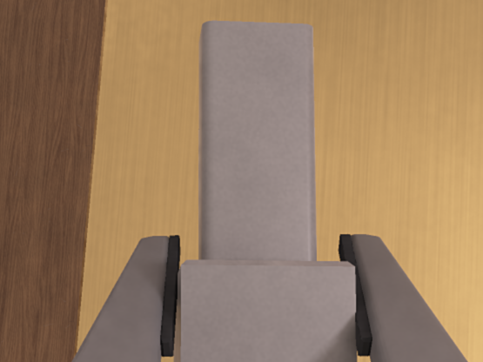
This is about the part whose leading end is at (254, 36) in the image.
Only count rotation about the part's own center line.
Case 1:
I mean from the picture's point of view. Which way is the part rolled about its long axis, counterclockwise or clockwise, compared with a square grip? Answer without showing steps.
Clockwise
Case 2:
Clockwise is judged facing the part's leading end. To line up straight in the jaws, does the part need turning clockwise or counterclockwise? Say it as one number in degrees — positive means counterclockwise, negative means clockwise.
-6
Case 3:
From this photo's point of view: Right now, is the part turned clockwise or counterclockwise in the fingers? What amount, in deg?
6° clockwise
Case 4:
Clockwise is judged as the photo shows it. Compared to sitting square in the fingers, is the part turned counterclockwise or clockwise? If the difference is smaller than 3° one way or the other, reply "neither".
Clockwise
